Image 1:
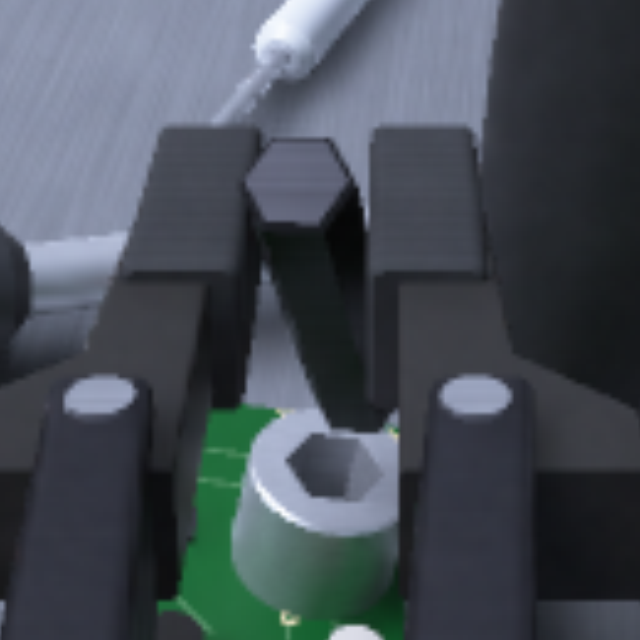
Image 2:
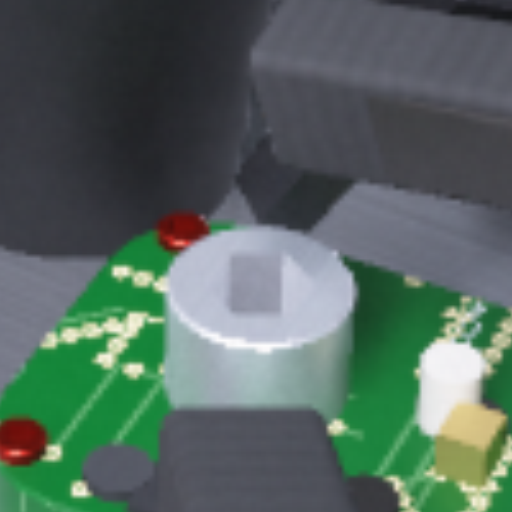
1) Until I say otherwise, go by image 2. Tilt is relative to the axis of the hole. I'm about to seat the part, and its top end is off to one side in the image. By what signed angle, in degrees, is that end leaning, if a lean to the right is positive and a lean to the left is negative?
19°
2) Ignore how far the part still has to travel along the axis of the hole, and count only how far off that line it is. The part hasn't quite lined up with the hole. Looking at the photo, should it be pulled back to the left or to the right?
It should be pulled back to the left.
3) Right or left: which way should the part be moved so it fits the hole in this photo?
left
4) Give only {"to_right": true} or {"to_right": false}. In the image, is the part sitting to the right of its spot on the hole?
{"to_right": true}
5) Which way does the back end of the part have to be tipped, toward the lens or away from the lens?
Away from the lens
